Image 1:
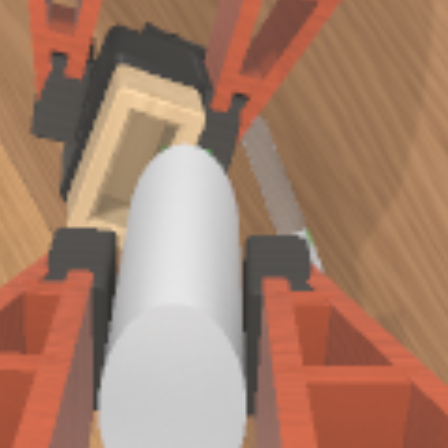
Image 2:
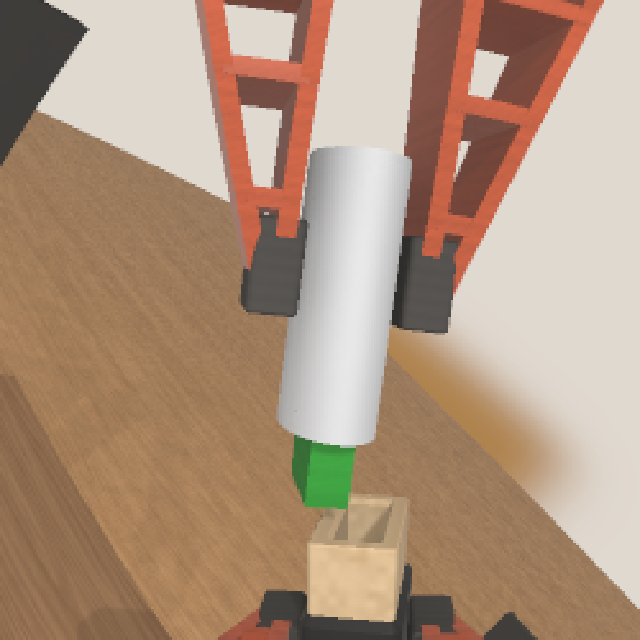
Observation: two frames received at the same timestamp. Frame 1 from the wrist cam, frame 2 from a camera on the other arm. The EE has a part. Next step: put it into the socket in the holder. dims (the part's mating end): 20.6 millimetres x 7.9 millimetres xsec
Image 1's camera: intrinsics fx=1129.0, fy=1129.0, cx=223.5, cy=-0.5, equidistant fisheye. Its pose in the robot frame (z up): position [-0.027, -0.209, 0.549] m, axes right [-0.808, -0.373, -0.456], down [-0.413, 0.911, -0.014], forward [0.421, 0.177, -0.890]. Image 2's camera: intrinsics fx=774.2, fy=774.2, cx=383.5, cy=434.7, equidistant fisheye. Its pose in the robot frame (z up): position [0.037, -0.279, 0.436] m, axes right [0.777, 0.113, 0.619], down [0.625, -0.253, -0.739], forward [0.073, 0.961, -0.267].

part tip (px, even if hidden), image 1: (184, 201)
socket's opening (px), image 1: (135, 175)
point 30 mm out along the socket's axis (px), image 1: (143, 251)
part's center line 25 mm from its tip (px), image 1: (180, 269)
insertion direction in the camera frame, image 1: [-0.11, -0.23, 0.97]
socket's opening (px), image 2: (362, 518)
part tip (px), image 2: (317, 491)
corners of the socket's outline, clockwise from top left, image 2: (348, 498), (388, 501), (377, 540), (331, 537)
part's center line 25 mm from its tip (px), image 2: (333, 362)
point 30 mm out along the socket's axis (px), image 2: (366, 364)
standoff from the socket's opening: 5 mm
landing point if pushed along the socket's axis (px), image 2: (317, 515)
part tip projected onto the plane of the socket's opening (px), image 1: (182, 189)

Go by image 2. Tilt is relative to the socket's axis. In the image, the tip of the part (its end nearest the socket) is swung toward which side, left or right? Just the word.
left

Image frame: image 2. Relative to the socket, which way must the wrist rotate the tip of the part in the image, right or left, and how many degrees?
Right, 6 degrees

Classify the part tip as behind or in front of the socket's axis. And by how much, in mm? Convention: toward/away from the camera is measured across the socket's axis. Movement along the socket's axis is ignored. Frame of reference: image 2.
1 mm behind

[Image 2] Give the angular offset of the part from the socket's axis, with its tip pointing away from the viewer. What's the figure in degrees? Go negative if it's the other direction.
-2

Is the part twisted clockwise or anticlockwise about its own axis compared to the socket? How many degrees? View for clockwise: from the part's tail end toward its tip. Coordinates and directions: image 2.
19° anticlockwise

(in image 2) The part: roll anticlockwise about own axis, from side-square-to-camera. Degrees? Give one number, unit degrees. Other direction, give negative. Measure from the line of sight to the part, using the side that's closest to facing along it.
11

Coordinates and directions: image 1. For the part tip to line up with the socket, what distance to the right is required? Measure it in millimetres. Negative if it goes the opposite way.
-8

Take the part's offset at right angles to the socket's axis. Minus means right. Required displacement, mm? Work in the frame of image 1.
8 mm
